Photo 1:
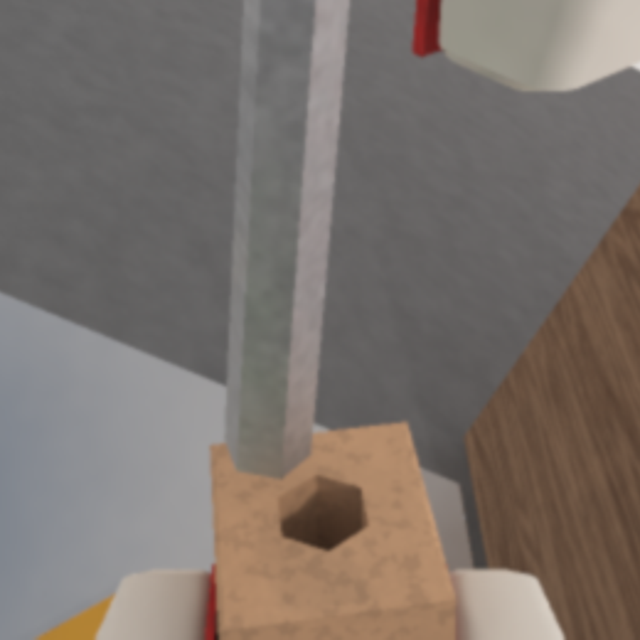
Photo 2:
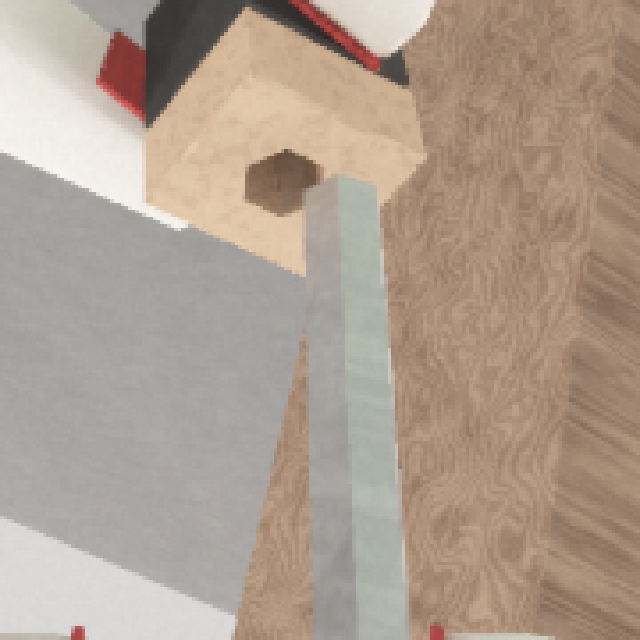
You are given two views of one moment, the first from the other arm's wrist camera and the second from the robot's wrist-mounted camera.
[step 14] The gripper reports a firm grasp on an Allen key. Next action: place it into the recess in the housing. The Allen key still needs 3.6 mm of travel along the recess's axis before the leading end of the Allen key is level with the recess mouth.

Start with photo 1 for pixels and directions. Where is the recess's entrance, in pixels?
[322, 511]

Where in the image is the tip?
[267, 451]

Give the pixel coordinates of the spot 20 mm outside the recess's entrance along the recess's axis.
[313, 271]

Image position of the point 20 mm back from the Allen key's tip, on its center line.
[282, 206]

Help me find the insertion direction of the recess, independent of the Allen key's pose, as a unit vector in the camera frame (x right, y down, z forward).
[0.03, 0.92, 0.40]

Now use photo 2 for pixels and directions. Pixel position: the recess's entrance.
[284, 183]

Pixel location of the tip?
[341, 199]

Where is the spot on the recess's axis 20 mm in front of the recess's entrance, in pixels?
[306, 384]

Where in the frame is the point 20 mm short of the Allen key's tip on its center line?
[352, 425]

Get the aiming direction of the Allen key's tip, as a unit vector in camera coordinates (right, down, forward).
[0.04, -0.61, 0.79]

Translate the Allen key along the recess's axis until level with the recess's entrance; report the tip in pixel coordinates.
[337, 167]

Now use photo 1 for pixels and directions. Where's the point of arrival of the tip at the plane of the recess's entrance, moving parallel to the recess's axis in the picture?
[269, 490]

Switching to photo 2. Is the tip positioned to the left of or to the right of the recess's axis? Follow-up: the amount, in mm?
Right, 4.2 mm

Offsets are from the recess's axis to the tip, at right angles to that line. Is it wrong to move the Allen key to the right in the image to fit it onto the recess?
Yes

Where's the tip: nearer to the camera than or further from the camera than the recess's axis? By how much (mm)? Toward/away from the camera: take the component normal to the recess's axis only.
Nearer, 1.0 mm

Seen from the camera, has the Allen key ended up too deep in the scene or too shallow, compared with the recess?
Too shallow

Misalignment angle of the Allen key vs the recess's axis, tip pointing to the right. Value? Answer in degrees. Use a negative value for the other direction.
4.2

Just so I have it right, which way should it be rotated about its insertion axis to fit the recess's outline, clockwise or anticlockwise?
Clockwise

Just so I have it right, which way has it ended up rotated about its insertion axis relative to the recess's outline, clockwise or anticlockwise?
Anticlockwise

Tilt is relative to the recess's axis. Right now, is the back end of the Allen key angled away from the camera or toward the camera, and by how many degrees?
Away from the camera, 3.8 degrees

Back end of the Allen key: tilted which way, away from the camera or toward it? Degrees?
Away from the camera, 3.8°
